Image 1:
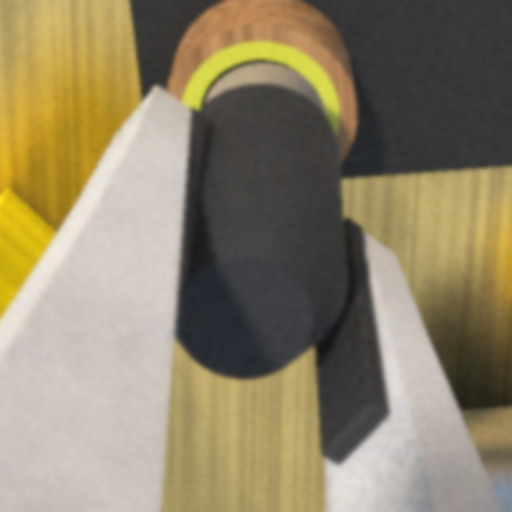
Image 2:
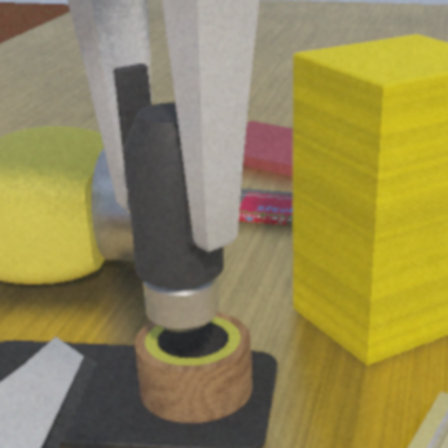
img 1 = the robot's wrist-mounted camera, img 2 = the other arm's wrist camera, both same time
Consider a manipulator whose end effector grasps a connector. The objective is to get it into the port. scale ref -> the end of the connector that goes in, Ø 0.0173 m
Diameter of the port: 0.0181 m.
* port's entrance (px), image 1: (260, 116)
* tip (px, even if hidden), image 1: (265, 114)
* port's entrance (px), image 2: (193, 338)
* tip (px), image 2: (183, 317)
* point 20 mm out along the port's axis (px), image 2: (188, 267)
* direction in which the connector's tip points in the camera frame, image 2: [-0.01, 0.85, 0.53]
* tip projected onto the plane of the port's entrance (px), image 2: (185, 346)
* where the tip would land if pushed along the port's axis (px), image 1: (266, 91)
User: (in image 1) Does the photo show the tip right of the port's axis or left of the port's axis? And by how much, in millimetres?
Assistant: 0.6 mm right
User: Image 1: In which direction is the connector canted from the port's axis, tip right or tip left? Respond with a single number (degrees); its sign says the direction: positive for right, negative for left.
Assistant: 1
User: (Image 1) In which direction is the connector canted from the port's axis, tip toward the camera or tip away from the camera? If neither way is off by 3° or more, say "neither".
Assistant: neither
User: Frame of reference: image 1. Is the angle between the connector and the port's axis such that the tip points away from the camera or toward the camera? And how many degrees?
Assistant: 1° away
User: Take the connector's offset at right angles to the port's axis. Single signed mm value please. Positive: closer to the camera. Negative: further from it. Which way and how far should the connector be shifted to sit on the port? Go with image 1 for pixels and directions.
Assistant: -3.9
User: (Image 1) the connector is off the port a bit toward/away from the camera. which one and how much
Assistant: toward, 3.9 mm
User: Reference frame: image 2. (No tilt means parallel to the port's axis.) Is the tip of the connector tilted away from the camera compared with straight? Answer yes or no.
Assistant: yes
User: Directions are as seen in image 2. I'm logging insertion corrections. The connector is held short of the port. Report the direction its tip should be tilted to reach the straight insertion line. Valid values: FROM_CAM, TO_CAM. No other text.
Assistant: TO_CAM
